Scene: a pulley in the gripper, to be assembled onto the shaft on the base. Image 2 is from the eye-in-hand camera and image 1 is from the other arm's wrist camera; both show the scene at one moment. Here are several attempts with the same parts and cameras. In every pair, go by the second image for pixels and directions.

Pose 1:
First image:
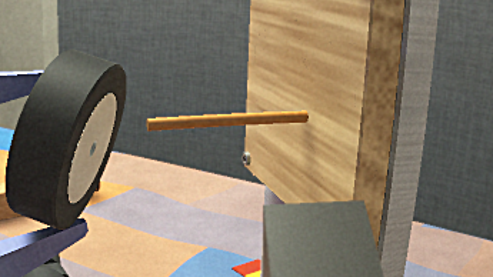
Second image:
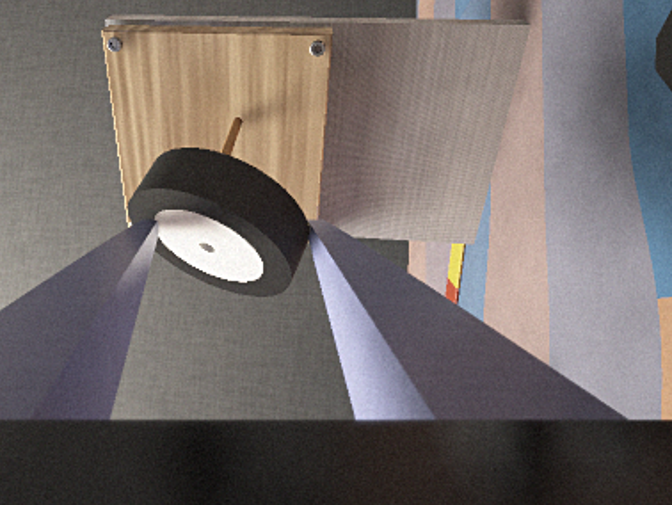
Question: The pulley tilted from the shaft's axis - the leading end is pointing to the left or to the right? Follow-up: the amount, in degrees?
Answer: 9° right

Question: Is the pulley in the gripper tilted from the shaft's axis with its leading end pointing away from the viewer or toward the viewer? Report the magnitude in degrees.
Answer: 30° toward
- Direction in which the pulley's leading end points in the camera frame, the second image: [0.41, -0.79, 0.46]

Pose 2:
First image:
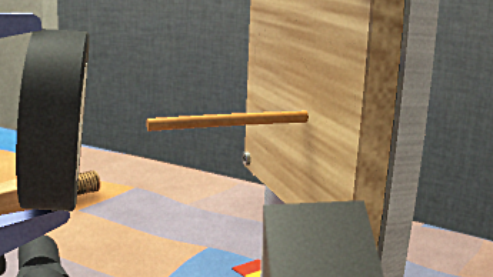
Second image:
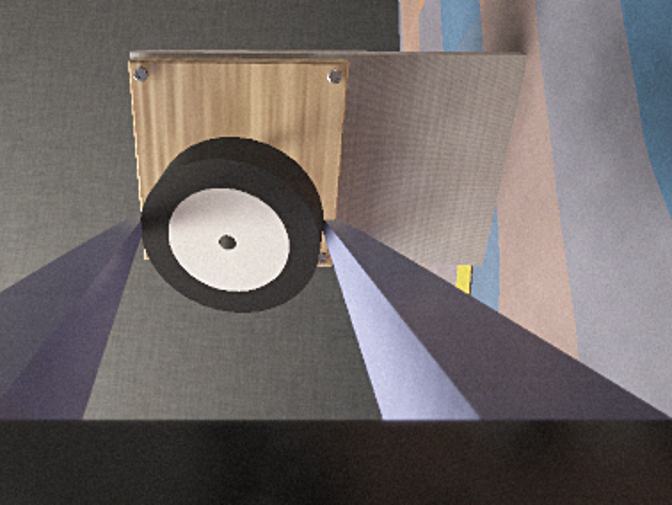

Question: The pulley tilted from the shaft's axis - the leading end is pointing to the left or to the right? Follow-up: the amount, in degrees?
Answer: 6° right

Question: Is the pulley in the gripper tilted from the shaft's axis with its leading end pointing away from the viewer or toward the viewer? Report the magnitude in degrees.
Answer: 8° toward
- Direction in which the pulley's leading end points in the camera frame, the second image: [0.20, -0.53, 0.82]
